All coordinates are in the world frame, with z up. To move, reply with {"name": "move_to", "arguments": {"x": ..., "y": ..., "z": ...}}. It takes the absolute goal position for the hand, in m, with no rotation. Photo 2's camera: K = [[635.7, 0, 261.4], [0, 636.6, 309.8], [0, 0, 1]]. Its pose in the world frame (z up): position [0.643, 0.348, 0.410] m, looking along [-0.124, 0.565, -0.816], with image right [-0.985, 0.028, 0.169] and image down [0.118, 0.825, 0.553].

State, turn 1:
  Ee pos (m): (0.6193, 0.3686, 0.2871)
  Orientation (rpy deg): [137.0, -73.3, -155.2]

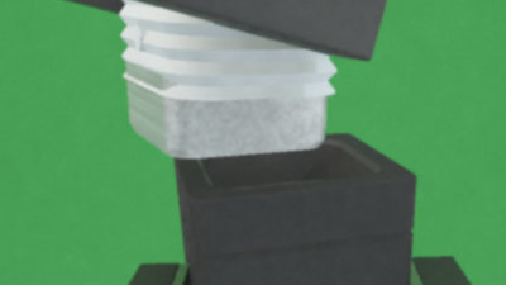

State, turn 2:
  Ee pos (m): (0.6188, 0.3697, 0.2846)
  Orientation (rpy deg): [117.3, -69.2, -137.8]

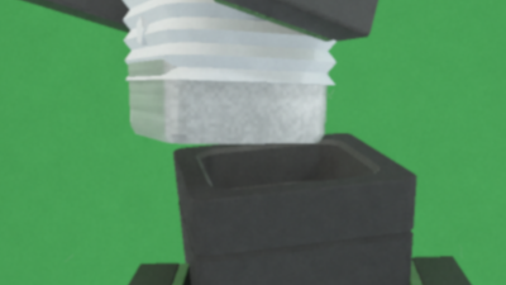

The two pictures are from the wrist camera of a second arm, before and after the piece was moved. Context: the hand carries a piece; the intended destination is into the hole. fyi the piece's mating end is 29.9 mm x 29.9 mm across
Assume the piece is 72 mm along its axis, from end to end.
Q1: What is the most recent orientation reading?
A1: [117.3, -69.2, -137.8]

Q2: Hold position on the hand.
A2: {"name": "move_to", "arguments": {"x": 0.6188, "y": 0.3697, "z": 0.2846}}
